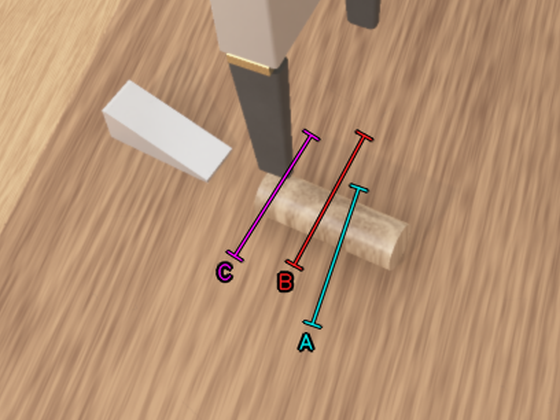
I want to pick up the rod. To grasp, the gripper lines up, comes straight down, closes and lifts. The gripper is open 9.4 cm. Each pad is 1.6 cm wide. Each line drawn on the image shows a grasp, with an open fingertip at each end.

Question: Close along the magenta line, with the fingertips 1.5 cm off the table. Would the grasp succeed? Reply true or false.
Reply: true
